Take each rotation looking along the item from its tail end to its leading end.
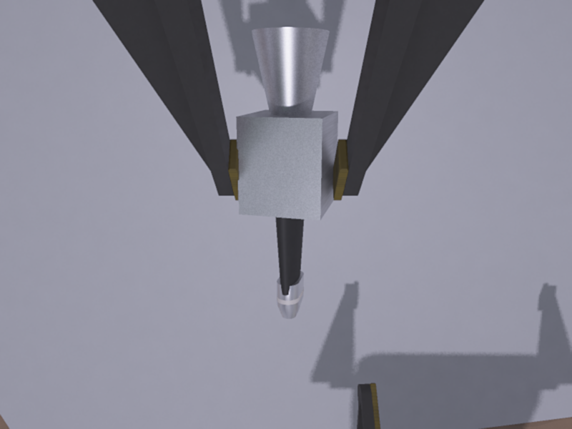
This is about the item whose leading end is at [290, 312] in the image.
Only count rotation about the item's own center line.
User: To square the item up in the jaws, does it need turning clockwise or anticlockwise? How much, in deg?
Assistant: 14 deg anticlockwise
